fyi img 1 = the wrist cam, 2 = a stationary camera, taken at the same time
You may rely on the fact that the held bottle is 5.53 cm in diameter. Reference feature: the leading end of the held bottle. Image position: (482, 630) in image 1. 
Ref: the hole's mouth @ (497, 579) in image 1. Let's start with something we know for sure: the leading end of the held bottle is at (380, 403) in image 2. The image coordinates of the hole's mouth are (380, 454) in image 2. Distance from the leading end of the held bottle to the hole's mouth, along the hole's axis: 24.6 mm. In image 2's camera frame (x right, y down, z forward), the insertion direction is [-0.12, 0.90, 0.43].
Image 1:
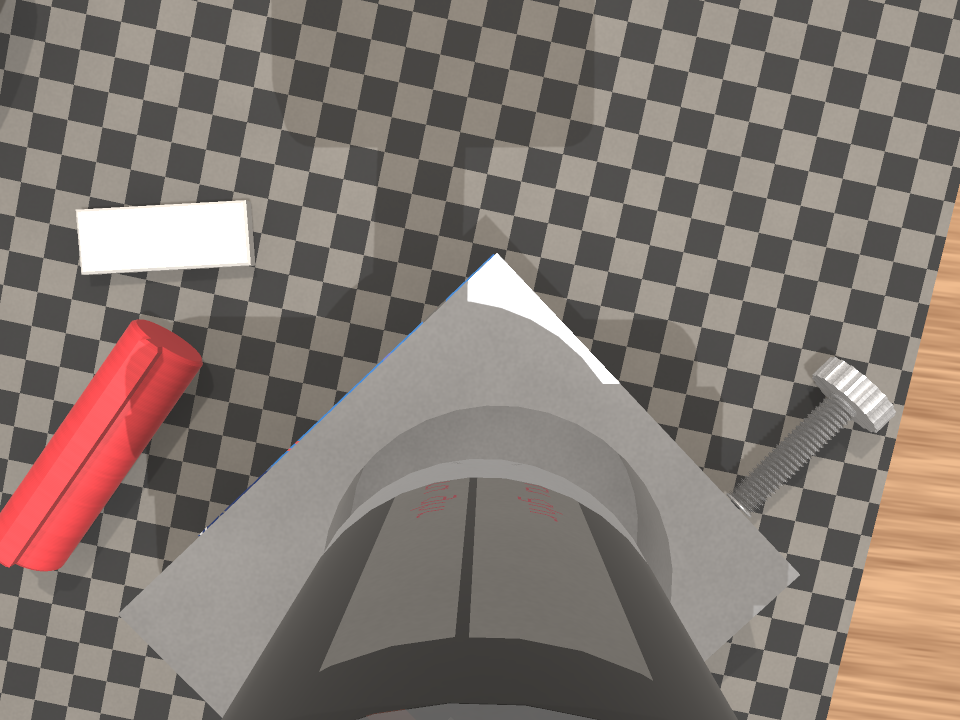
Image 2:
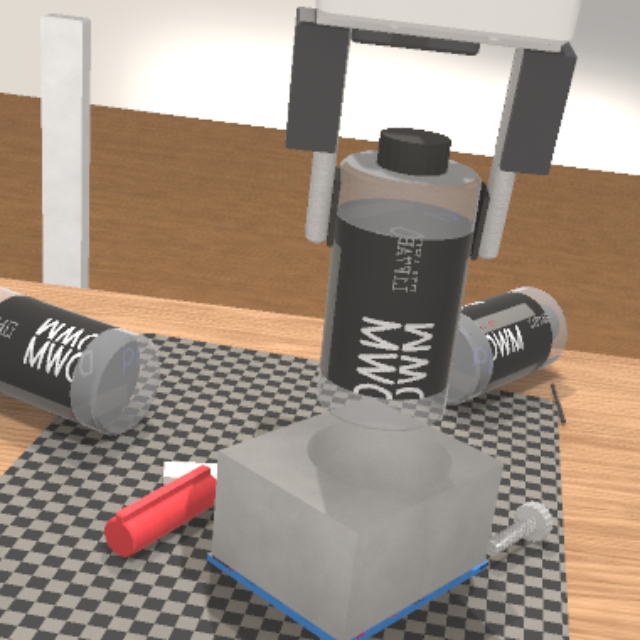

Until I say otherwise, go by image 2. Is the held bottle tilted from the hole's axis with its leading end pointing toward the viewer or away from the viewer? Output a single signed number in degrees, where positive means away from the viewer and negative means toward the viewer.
0
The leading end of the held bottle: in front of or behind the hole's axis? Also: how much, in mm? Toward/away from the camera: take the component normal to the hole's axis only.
In front, 0.4 mm
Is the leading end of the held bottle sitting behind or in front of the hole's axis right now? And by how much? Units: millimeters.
In front, 0.4 mm
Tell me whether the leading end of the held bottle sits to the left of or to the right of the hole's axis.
Left
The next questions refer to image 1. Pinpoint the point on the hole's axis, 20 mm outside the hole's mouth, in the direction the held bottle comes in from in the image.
(499, 619)
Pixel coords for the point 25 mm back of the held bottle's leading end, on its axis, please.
(481, 705)
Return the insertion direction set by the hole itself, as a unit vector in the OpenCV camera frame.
[0.00, -0.07, 1.00]
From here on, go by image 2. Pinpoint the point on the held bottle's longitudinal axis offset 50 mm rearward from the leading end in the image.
(395, 293)
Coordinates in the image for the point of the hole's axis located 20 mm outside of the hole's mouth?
(385, 413)
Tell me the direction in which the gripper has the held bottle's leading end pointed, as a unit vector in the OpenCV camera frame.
[-0.11, 0.90, 0.43]
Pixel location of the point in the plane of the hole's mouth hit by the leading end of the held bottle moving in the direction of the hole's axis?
(373, 454)
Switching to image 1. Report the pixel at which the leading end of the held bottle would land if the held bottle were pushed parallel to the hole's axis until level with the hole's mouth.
(482, 579)
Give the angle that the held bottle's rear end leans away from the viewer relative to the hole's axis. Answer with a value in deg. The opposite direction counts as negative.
0
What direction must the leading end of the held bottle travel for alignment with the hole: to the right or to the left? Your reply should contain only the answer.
Right
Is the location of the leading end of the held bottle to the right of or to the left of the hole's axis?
Left
